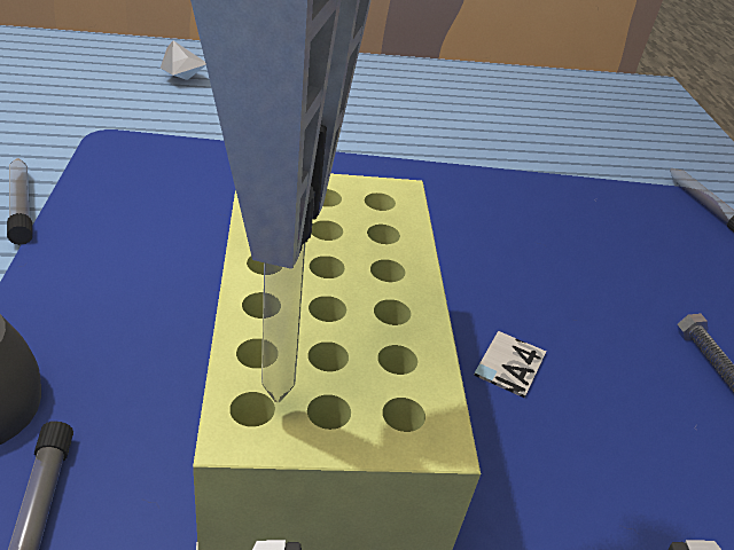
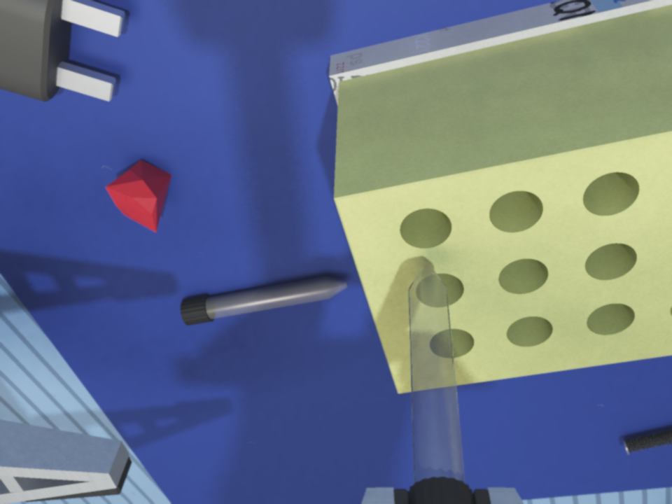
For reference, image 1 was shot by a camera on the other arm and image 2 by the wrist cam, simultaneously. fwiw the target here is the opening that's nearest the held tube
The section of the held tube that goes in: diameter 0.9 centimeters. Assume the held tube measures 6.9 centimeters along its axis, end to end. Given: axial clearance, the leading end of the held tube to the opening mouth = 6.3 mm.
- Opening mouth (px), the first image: (252, 408)
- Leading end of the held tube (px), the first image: (277, 399)
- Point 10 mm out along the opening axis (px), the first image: (253, 385)
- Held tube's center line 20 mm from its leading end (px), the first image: (280, 350)
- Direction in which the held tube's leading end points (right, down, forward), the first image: [-0.12, 0.73, 0.67]
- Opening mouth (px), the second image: (425, 228)
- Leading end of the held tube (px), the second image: (426, 267)
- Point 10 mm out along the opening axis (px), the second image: (429, 256)
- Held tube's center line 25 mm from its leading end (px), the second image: (431, 346)
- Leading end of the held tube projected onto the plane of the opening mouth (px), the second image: (424, 250)
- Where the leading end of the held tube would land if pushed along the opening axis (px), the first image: (276, 414)

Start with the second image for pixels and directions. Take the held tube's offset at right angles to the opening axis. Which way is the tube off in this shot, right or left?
It's off to the left.

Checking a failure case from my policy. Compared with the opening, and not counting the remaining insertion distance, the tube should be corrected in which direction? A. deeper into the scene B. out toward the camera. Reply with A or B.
B

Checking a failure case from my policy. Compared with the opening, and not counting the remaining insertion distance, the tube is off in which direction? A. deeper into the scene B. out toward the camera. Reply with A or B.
A

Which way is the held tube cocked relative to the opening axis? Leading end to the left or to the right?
Right

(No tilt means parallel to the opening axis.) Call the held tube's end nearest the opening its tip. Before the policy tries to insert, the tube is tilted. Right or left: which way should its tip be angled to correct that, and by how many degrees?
Left, 2 degrees

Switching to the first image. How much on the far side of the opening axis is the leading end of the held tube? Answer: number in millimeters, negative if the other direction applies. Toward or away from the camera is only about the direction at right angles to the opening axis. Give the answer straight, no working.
-2

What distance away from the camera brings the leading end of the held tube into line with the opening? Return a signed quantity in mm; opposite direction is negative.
2
